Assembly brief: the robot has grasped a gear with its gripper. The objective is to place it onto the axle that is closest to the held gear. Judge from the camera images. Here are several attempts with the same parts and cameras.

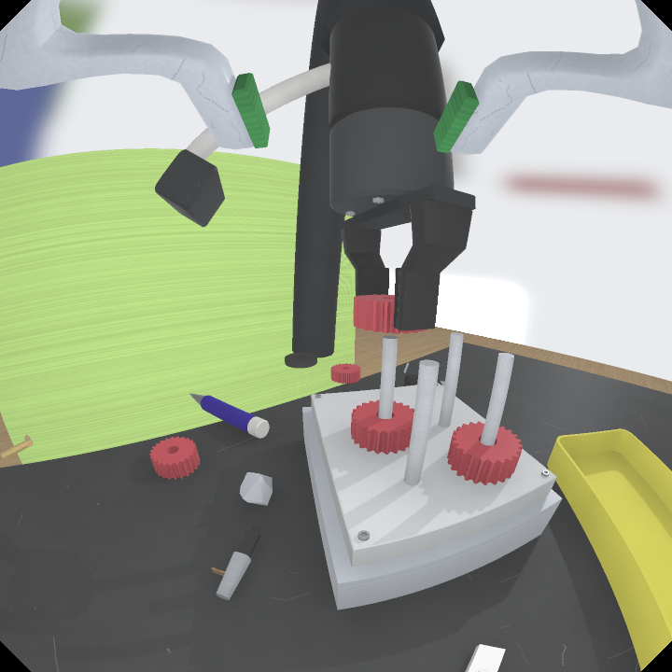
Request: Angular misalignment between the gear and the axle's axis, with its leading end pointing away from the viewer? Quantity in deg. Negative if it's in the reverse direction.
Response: 0

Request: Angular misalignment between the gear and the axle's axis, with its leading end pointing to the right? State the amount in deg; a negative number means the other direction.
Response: 0
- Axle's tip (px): (390, 337)
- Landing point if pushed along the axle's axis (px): (390, 337)
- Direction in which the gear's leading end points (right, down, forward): [0.00, 0.97, 0.24]

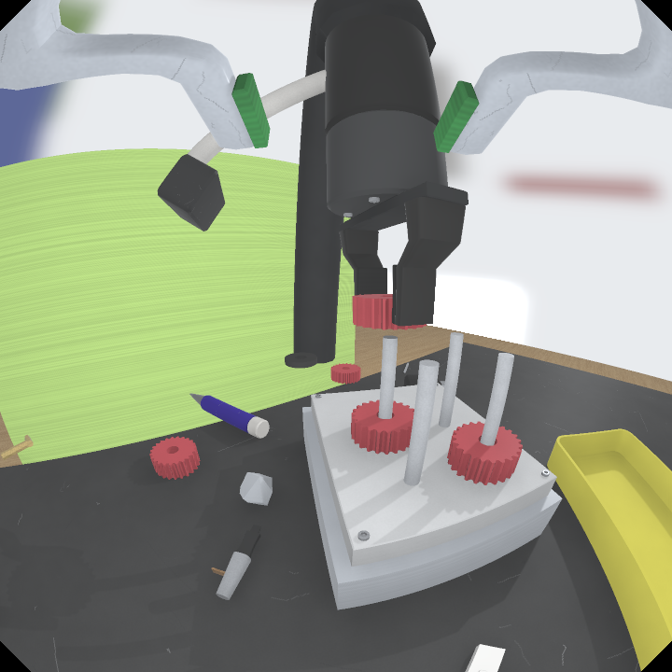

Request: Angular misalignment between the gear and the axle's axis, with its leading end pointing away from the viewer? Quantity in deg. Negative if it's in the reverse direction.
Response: -1

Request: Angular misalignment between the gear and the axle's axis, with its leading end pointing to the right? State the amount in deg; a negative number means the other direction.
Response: 1
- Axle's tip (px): (390, 337)
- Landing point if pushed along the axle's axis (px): (389, 336)
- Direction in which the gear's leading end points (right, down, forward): [0.02, 0.98, 0.21]

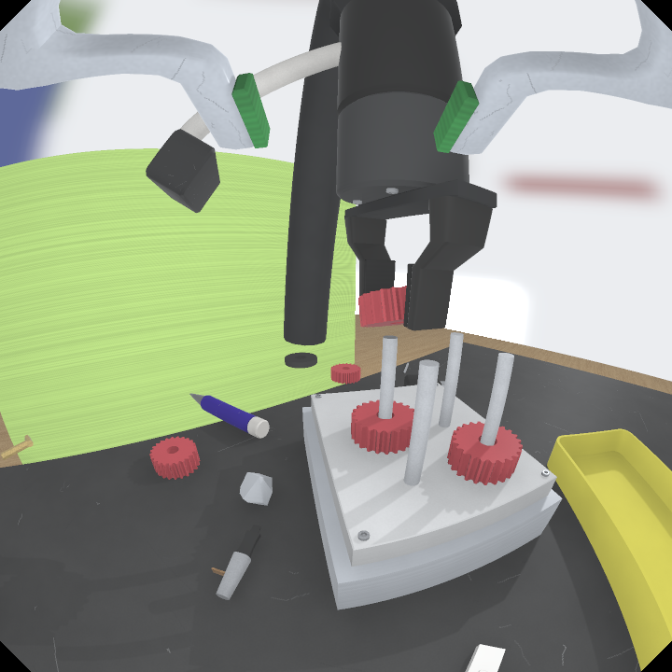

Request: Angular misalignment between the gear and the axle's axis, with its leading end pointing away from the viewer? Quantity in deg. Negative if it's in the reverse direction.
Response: -14

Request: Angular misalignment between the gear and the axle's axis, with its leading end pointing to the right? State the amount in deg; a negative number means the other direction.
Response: 9
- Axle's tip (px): (390, 337)
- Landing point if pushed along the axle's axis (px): (399, 341)
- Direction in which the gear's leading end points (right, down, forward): [0.10, 0.99, -0.04]

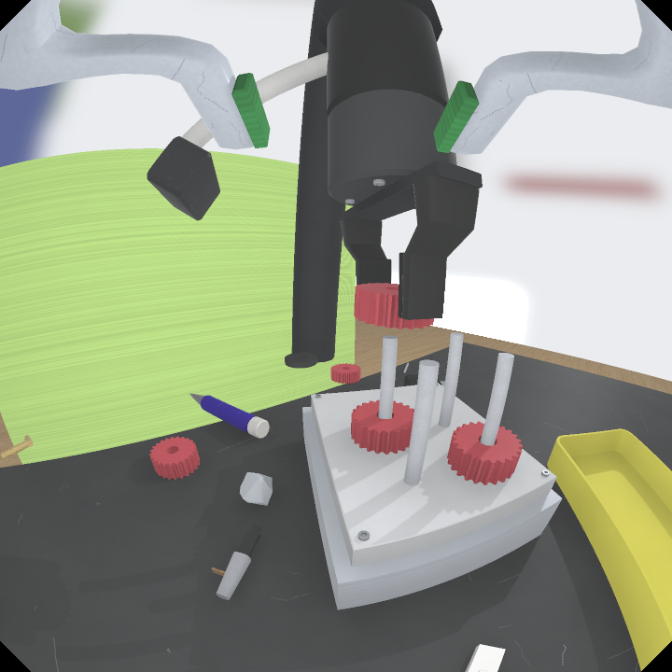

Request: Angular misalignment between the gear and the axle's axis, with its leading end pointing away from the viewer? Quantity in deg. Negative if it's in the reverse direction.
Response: 4

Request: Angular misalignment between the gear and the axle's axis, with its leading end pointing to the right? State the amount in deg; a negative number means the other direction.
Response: -2
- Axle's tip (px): (390, 337)
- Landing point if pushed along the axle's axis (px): (392, 341)
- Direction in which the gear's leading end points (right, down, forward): [-0.03, 0.95, 0.32]

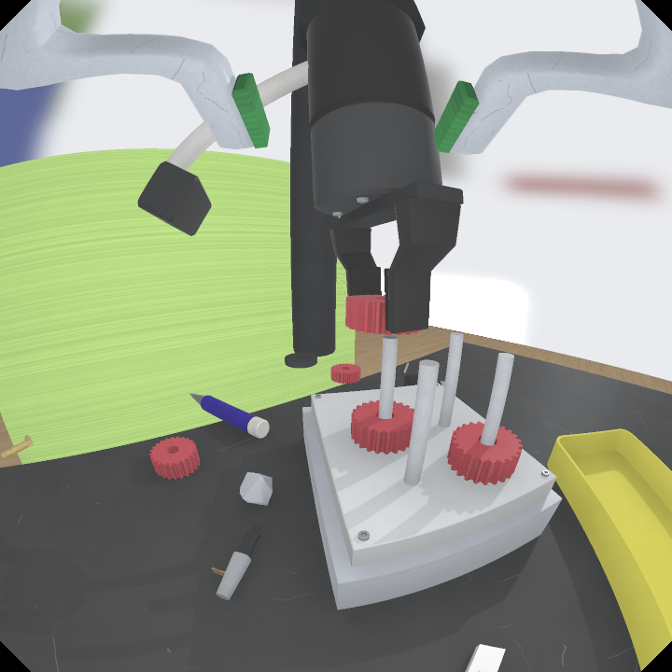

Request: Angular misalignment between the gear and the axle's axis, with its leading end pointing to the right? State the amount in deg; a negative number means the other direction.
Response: -1
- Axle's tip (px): (390, 337)
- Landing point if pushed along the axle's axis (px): (383, 338)
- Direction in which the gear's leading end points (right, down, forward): [-0.02, 0.97, 0.24]

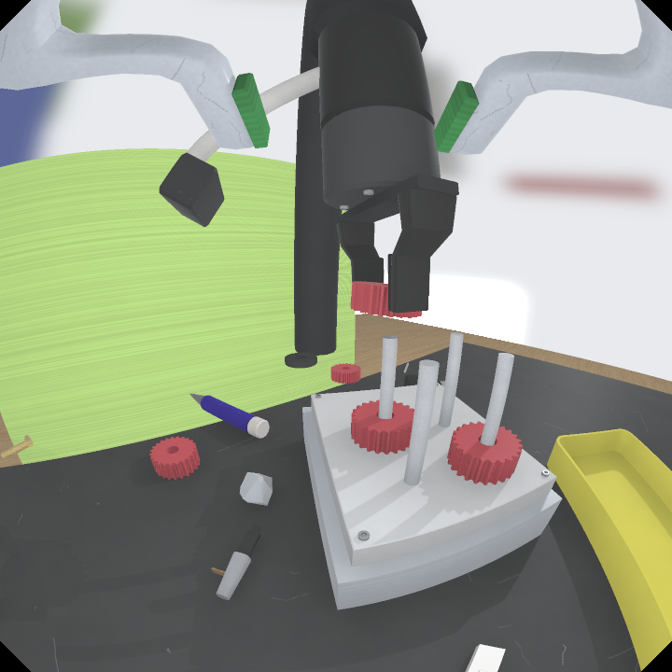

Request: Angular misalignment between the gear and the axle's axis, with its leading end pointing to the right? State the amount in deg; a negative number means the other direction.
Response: -4
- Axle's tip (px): (390, 337)
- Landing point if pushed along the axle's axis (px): (385, 333)
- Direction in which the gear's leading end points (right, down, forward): [-0.07, 0.97, 0.25]

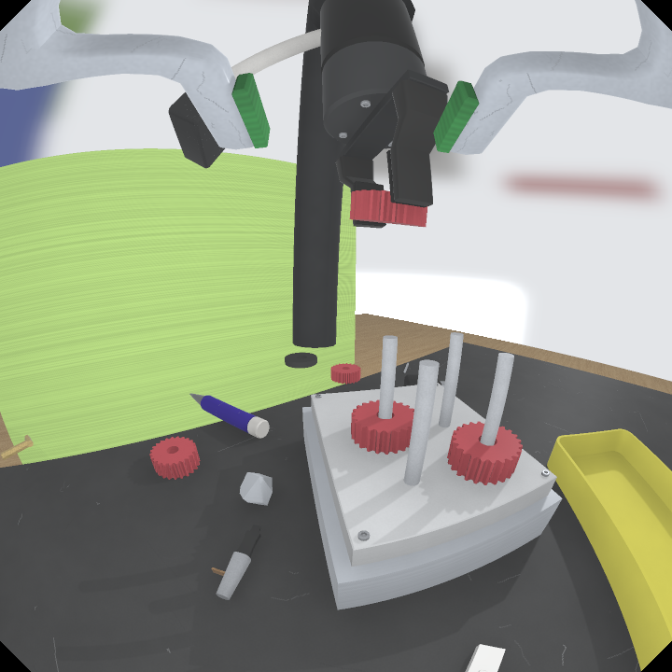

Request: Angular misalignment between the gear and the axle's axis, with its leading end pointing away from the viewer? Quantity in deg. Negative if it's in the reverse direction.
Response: 8

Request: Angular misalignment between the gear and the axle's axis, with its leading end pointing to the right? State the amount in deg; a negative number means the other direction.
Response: -5
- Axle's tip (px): (390, 337)
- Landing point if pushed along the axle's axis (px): (385, 335)
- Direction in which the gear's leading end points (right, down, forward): [-0.06, 0.92, 0.38]

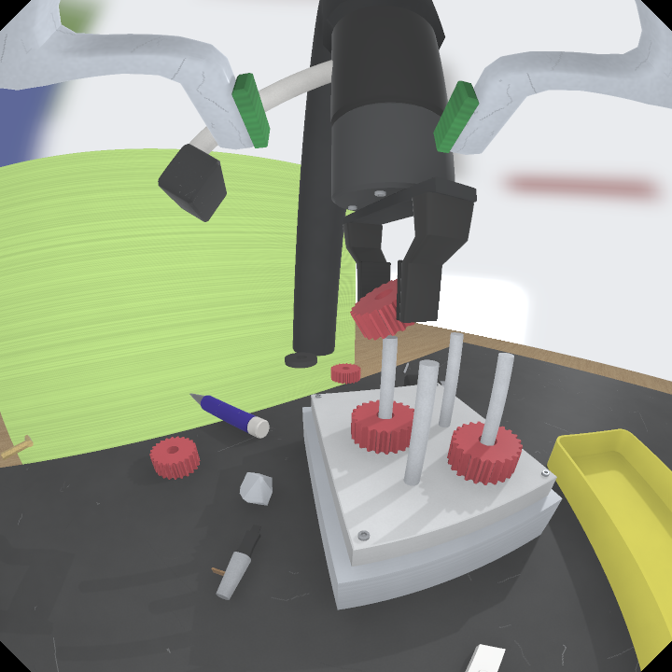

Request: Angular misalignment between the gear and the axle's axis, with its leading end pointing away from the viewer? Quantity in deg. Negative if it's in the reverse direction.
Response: 14

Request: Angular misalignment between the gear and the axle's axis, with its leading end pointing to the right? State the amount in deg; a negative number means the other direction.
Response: 29
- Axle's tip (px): (390, 337)
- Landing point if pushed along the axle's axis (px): (395, 336)
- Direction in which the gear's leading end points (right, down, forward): [0.51, 0.80, 0.31]
